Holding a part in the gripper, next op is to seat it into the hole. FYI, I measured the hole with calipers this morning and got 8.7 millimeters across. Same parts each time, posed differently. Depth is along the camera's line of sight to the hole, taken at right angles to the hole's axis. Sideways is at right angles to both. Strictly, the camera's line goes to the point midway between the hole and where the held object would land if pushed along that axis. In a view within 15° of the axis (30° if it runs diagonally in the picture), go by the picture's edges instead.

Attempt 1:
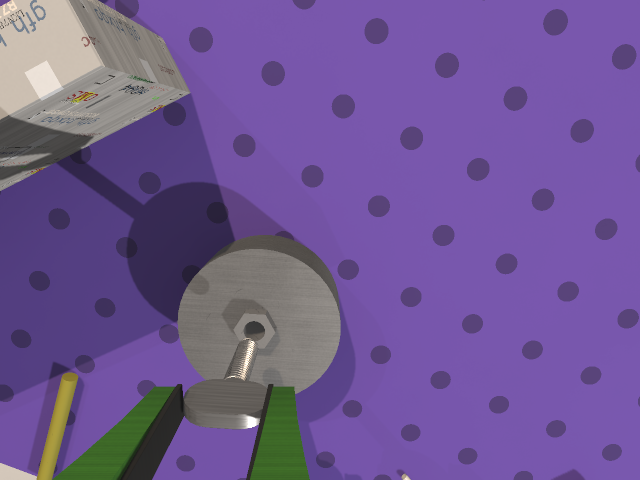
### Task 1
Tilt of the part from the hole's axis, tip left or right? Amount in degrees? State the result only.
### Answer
0 degrees

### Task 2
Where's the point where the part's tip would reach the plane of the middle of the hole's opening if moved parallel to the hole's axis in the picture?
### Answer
(254,331)

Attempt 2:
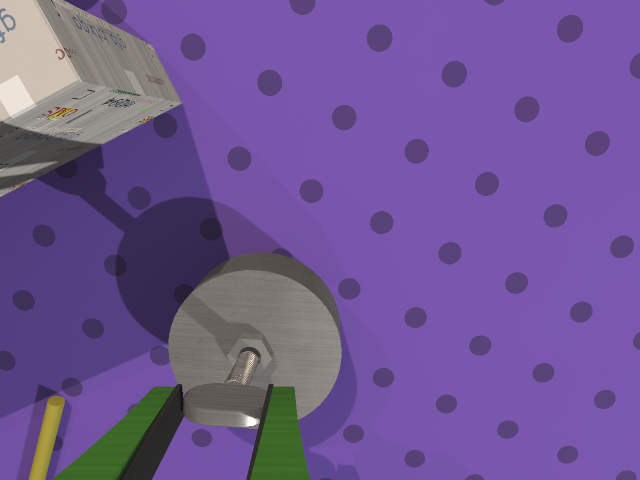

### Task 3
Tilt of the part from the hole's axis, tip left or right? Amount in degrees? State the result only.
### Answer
3 degrees right

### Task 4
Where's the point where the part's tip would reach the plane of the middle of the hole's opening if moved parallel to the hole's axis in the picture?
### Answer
(249,357)

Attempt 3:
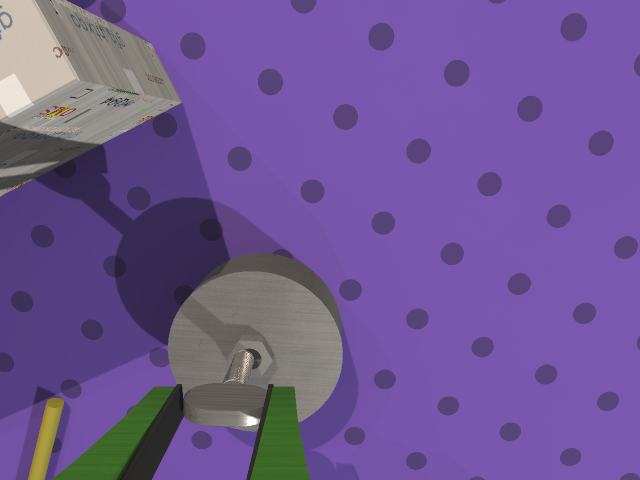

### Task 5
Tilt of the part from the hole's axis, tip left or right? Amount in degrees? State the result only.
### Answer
0 degrees

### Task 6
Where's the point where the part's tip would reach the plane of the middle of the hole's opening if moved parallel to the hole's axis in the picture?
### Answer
(244,358)

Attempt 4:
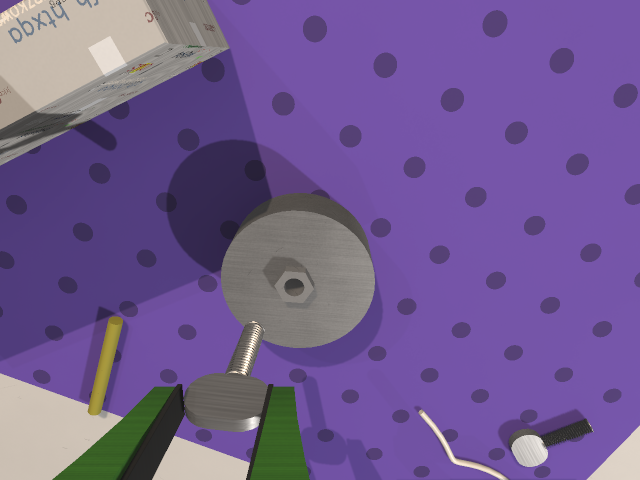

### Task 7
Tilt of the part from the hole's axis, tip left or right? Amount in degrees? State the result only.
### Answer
3 degrees right

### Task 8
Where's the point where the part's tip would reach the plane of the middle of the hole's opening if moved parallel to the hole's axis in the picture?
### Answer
(265,290)

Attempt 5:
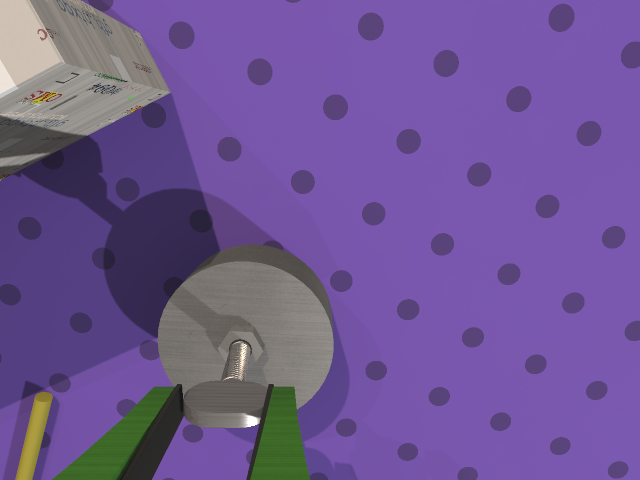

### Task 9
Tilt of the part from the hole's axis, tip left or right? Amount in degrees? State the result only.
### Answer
3 degrees left

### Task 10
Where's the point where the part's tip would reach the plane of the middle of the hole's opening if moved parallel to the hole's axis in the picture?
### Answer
(240,350)

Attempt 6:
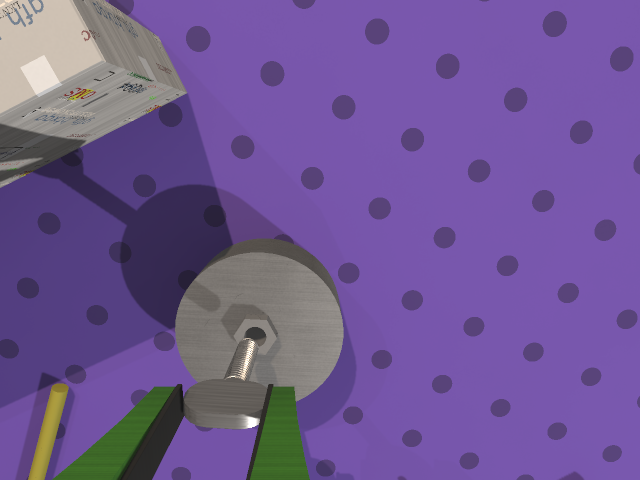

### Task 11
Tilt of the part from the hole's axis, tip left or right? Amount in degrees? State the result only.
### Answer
2 degrees right

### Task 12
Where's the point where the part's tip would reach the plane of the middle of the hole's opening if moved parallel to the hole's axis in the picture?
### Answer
(251,337)

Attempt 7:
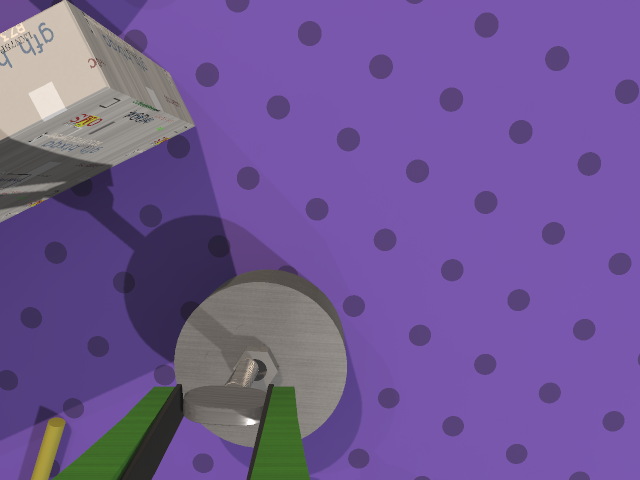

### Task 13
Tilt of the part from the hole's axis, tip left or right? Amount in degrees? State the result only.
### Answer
2 degrees right

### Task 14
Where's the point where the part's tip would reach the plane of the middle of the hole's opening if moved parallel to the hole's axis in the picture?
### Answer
(249,365)

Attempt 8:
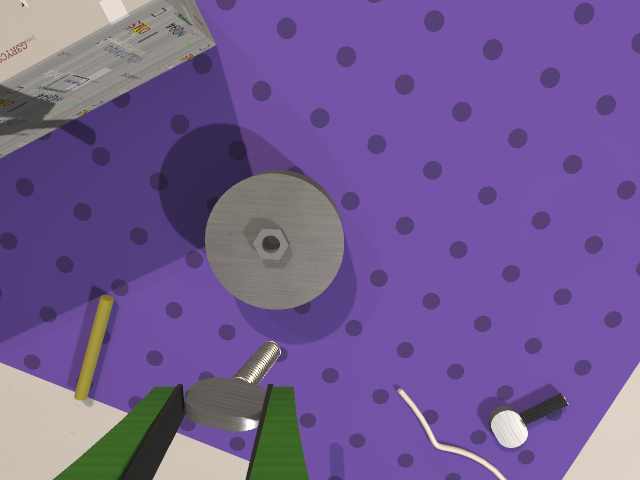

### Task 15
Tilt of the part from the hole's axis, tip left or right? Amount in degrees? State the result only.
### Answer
13 degrees right

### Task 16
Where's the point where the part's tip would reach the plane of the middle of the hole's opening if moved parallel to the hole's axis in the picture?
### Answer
(284,299)
